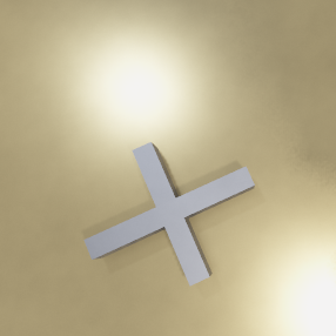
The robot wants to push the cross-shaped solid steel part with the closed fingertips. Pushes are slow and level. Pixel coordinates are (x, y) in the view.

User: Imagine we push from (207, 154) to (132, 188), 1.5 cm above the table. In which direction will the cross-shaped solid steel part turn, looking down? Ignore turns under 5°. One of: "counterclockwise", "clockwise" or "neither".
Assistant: counterclockwise
